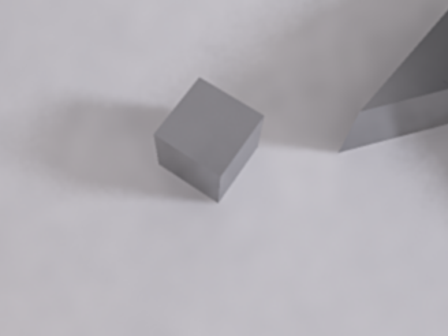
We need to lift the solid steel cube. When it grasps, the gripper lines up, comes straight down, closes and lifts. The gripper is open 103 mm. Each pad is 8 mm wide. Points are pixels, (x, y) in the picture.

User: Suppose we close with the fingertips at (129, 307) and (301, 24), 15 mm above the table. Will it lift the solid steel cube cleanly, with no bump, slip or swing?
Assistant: Yes
